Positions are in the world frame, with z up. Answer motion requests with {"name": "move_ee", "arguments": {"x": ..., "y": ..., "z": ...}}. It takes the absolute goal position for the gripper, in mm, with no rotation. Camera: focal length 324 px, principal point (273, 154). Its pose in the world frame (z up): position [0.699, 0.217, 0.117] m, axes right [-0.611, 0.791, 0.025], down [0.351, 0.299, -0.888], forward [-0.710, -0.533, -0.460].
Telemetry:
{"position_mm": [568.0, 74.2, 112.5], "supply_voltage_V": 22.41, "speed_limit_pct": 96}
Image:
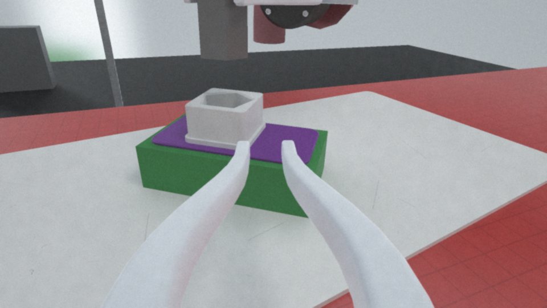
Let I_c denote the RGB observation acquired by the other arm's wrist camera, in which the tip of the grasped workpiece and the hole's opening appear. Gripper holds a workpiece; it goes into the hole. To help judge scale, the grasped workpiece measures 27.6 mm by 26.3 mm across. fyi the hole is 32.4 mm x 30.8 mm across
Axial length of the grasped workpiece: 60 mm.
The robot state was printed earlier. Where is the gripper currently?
[568.0, 74.2, 112.5]
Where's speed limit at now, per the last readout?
96%
